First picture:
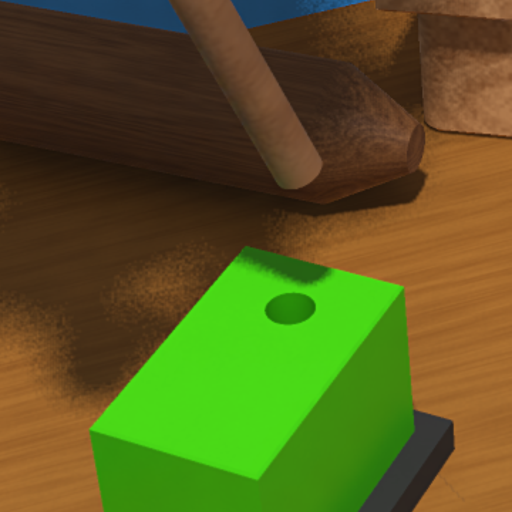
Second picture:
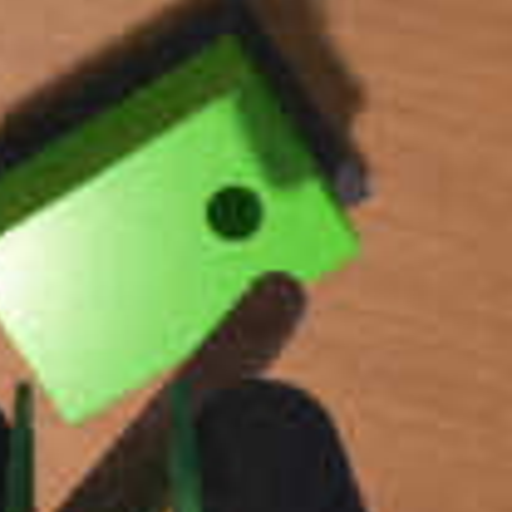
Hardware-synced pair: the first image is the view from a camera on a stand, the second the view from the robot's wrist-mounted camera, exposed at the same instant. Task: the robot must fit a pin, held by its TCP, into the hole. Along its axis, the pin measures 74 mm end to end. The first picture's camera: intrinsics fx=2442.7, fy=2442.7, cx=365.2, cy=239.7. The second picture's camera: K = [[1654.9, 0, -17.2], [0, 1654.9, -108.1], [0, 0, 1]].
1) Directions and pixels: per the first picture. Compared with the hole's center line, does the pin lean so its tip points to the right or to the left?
right
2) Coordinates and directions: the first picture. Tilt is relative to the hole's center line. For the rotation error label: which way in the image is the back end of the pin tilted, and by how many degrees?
Left, 19°
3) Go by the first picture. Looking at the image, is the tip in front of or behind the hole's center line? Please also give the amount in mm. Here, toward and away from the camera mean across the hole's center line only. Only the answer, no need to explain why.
in front, 1 mm
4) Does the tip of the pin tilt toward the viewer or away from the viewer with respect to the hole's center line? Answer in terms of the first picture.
away
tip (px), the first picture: (298, 170)
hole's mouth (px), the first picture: (290, 308)
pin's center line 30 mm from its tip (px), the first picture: (212, 22)
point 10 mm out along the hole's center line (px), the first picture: (284, 256)
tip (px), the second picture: (277, 300)
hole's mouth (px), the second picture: (234, 213)
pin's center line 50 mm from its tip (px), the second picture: (151, 462)
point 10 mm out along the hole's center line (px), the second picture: (242, 237)
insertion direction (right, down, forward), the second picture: [0.06, -0.11, 0.99]
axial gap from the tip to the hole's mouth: 26 mm
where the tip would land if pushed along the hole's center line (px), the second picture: (254, 231)
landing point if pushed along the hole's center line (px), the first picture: (313, 310)
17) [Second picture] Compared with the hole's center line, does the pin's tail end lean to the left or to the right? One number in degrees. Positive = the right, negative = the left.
-18
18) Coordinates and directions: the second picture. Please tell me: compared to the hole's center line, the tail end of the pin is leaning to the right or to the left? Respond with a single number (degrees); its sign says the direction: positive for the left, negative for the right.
18
